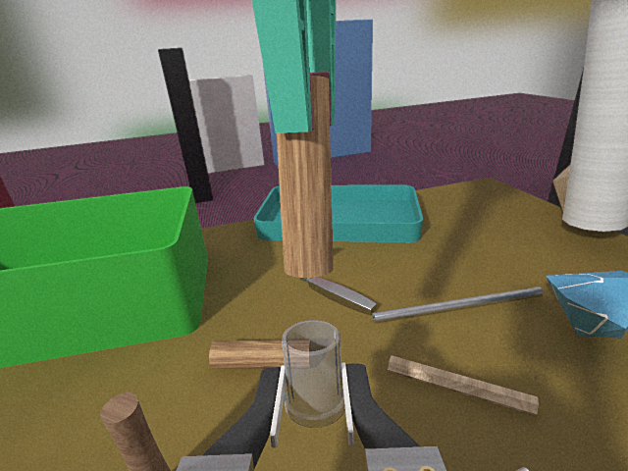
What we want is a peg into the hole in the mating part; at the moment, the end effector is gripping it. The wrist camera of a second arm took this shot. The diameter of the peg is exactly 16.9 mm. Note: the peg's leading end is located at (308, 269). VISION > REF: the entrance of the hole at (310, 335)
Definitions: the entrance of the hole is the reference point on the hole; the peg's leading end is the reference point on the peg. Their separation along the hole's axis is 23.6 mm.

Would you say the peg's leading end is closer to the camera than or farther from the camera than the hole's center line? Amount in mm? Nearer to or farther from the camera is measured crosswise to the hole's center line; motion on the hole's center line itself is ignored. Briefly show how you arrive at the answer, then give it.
Tip at (308, 269), hole at (310, 335)
Gap along the axis ≈ 23.6 mm
Pushed straight in, it lands at (313, 327)
Its miss has a component of 7.8 px farther from the camera
Scale that way ≈ 1.62 px/mm
Offset = 7.8 / 1.62 = 4.8 mm
=> farther, 4.8 mm
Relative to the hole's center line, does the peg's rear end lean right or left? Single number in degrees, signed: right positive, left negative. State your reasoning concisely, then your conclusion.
Tip at (308, 269)
30 mm back along its center line: (305, 181)
If it were straight, that would be at (302, 183)
The difference has a component of 3.1 px right
At about 3.12 px/mm, that's 3.1 / 3.12 = 1.0 mm
Its rear end leans asin(1.0 / 30) = 2° that way, so its tip points left
=> +2
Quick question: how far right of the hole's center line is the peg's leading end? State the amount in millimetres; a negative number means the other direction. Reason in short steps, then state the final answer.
Tip at (308, 269), hole at (310, 335)
Gap along the axis ≈ 23.6 mm
Pushed straight in, it lands at (313, 327)
Its miss has a component of 3.0 px right
Scale that way ≈ 2.78 px/mm
Offset = 3.0 / 2.78 = 1.1 mm
=> +1.1
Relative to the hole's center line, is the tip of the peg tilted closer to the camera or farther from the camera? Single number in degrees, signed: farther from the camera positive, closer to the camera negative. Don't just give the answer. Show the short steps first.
If it were straight, the peg would be seen about 65° from end-on
It's seen about 71° from end-on
Its rear end leans 71 - 65 = 6° farther from the camera, so its tip points closer to the camera
=> -6
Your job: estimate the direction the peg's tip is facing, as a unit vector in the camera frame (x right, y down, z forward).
[0.04, 0.97, 0.23]
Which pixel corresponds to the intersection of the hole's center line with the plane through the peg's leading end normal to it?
(306, 275)
